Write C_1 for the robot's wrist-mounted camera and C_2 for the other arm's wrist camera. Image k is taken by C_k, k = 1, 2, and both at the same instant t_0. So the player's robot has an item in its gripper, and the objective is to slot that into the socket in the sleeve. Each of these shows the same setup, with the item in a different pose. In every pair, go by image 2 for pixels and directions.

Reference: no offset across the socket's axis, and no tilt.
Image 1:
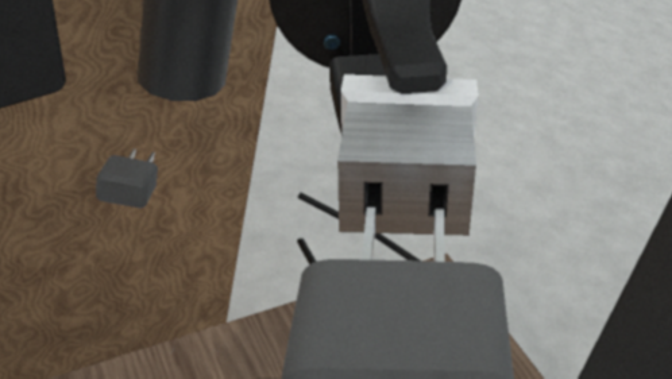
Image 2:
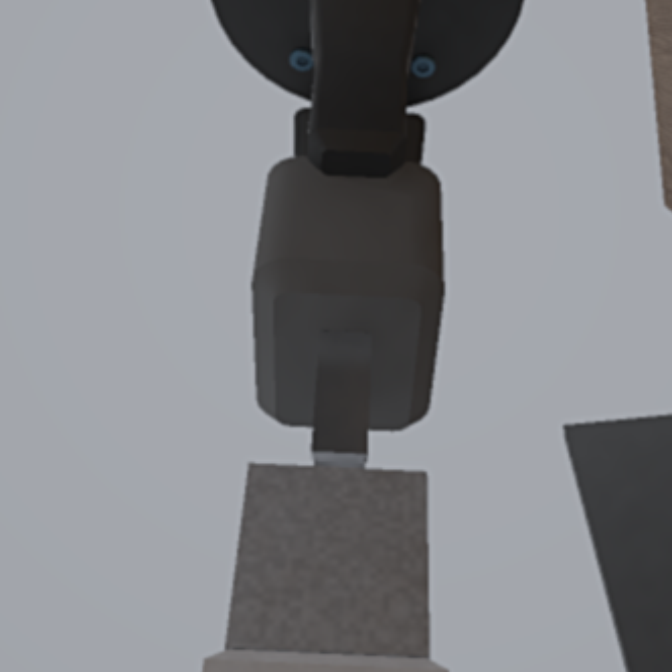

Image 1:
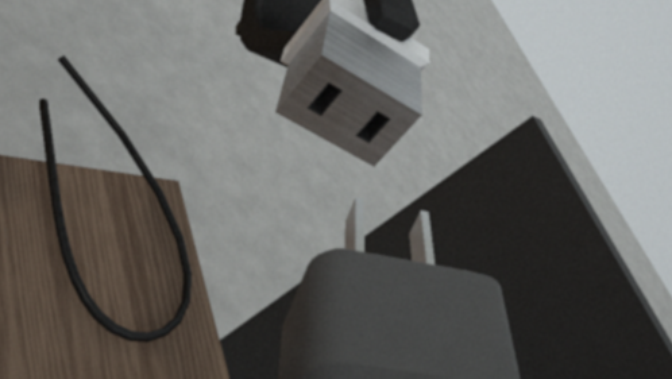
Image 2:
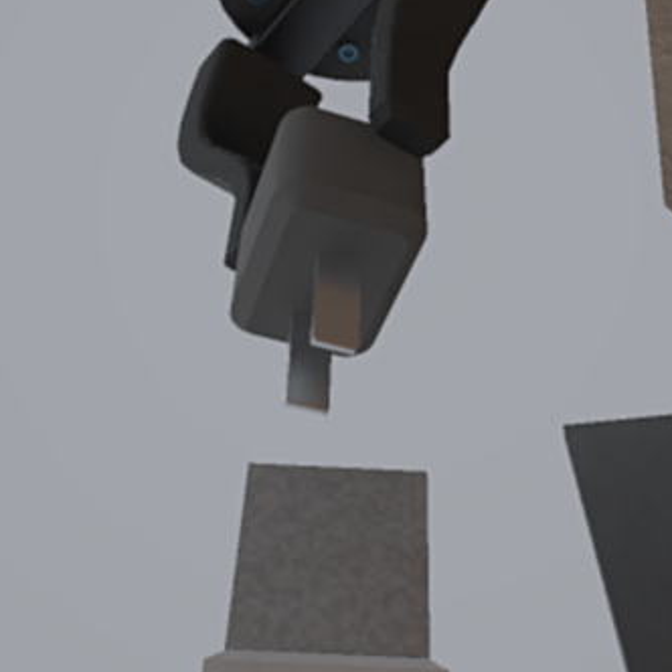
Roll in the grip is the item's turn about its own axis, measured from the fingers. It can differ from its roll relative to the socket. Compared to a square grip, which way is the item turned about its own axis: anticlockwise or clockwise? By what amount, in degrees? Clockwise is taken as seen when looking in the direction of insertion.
18° clockwise

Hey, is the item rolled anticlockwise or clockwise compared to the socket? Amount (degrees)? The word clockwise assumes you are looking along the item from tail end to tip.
17° anticlockwise

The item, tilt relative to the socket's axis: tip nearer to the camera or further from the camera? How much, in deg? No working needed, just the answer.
4° nearer

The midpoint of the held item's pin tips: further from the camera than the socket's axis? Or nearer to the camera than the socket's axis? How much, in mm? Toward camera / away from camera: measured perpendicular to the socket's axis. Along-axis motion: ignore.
8.8 mm further

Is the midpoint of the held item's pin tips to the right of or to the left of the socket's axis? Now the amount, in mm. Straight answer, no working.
3.1 mm left
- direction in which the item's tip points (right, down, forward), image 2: [0.00, 0.62, -0.78]
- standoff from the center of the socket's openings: 28.6 mm

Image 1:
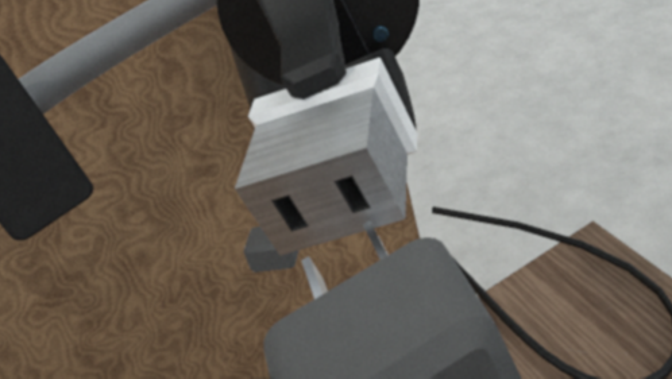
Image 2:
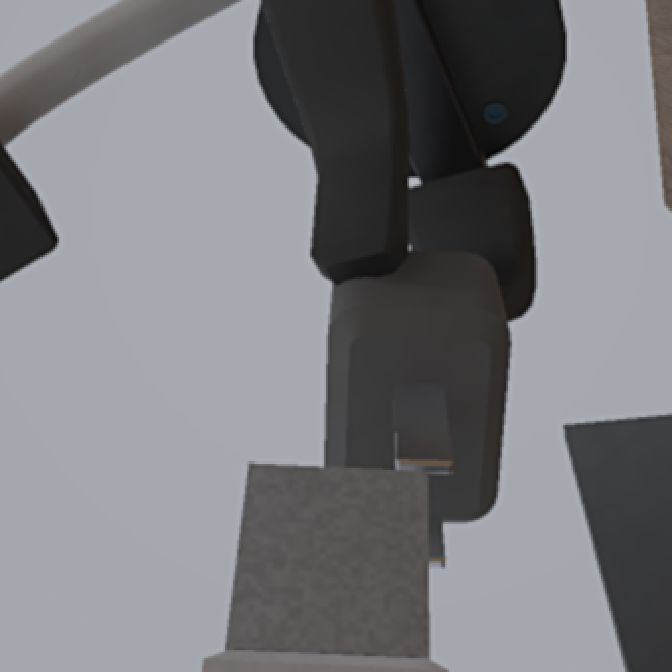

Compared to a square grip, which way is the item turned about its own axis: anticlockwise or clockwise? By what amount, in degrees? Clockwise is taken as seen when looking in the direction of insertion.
25° anticlockwise

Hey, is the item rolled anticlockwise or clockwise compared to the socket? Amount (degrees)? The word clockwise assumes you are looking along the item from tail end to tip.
1° clockwise

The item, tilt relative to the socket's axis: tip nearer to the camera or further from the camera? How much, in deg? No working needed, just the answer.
22° nearer

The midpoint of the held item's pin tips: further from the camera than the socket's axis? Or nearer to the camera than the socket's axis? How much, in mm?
0.7 mm further

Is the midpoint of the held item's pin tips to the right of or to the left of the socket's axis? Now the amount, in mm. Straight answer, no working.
9.5 mm right
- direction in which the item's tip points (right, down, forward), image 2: [-0.01, 0.34, -0.94]
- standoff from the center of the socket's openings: 3.1 mm

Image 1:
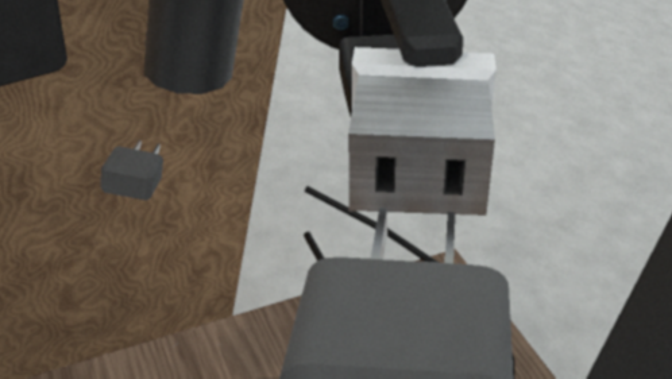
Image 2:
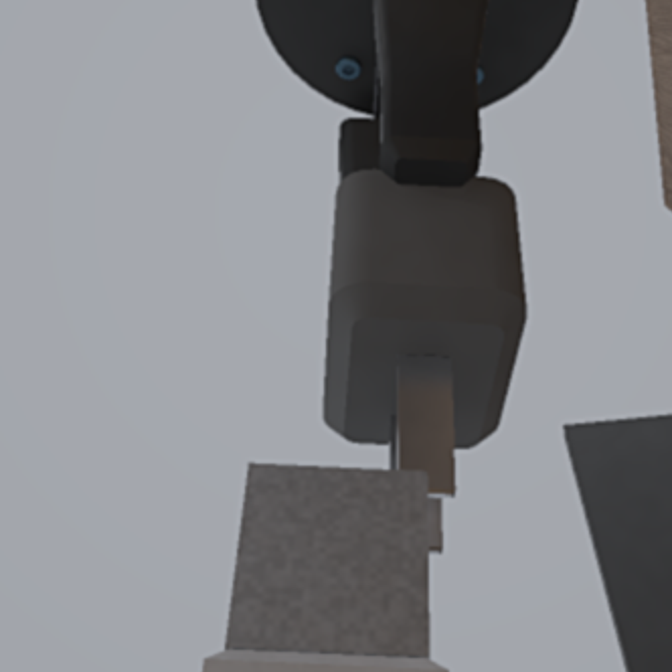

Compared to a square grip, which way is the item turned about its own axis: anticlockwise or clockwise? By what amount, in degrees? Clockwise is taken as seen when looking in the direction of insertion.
1° anticlockwise

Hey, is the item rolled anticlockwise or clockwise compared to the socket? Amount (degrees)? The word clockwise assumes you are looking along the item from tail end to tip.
1° anticlockwise

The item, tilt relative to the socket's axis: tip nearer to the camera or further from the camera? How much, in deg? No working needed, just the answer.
3° further

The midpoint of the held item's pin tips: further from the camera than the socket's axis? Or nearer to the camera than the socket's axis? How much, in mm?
0.2 mm further

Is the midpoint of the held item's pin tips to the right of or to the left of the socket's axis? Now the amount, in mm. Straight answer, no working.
9.4 mm right
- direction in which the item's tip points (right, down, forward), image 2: [-0.02, 0.71, -0.70]
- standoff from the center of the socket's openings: 1.8 mm

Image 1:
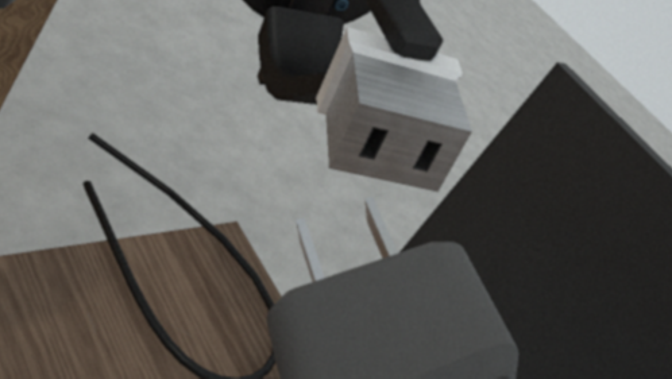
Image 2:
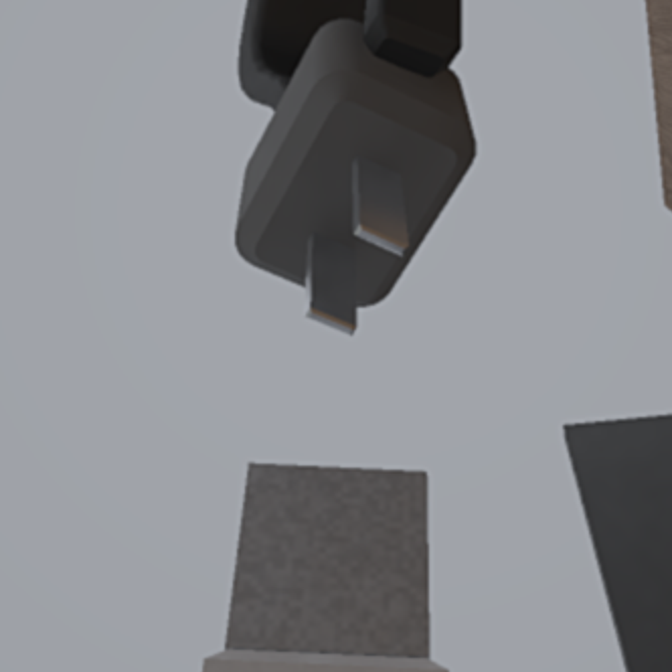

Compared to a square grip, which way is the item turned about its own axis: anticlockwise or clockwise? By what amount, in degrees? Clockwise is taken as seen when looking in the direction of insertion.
3° anticlockwise

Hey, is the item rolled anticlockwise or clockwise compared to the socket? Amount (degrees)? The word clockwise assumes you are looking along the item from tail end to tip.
25° anticlockwise

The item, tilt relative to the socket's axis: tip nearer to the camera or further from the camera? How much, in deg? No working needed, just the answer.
13° nearer

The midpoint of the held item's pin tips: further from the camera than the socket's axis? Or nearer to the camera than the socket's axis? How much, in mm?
15.7 mm nearer

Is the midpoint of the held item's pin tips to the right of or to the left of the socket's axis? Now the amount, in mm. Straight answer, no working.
0.8 mm right
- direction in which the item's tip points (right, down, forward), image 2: [0.03, 0.49, -0.87]
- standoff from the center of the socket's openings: 23.4 mm

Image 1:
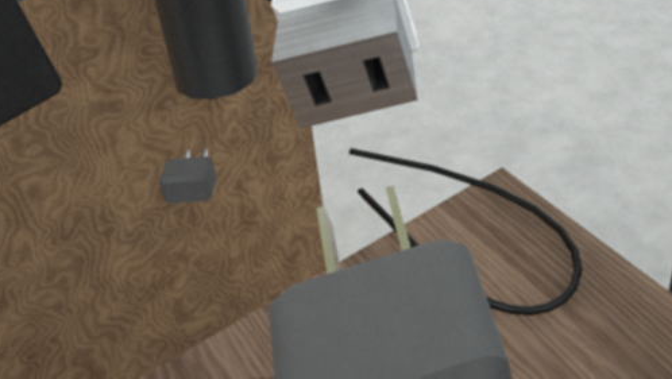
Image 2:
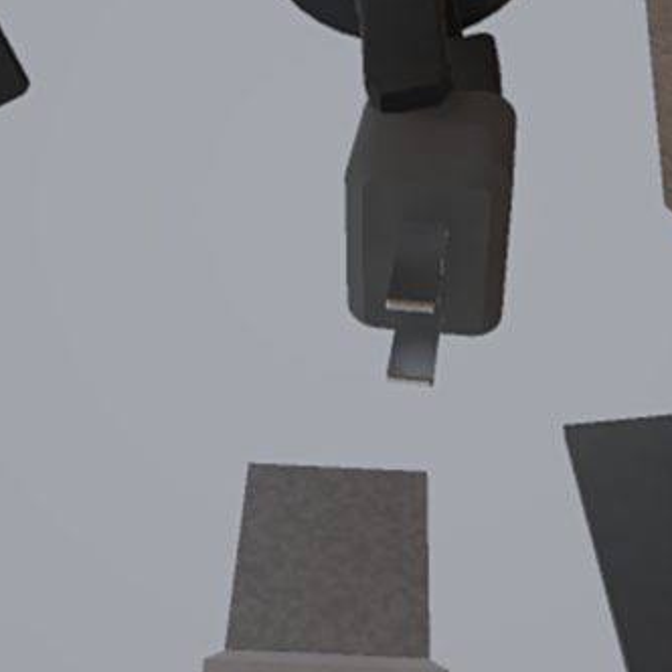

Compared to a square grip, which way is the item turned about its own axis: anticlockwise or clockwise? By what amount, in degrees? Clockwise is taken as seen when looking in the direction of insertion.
11° anticlockwise

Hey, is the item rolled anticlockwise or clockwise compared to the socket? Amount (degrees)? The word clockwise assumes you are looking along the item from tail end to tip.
3° clockwise

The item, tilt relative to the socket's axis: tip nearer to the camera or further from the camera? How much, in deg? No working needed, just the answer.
8° nearer

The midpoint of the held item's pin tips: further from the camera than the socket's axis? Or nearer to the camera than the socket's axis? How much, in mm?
0.1 mm further

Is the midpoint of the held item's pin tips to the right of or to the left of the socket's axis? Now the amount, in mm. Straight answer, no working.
8.3 mm right
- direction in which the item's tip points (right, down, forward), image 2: [-0.14, 0.56, -0.82]
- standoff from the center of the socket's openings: 27.6 mm
